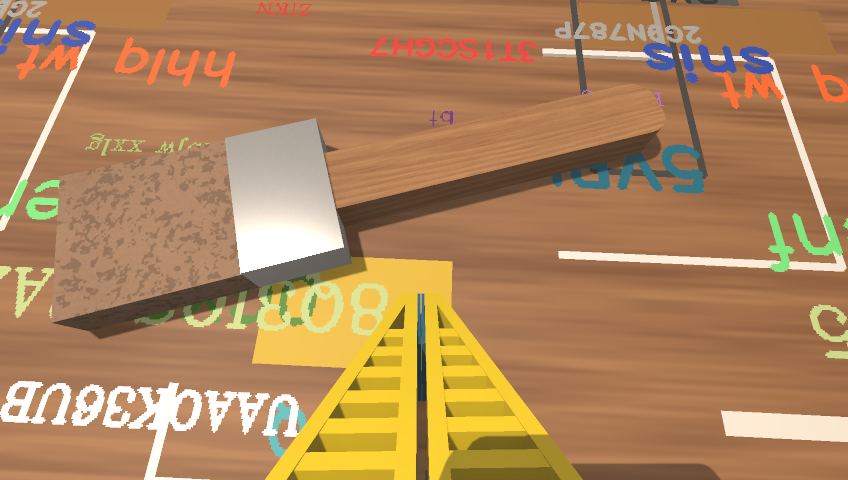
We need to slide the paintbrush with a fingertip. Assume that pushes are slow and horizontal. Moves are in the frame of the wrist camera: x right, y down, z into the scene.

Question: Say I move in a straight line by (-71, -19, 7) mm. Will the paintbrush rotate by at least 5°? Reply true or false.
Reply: true

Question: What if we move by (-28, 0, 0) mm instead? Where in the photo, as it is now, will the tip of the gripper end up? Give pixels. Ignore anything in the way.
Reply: (309, 319)

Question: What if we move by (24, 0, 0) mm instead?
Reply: (517, 319)
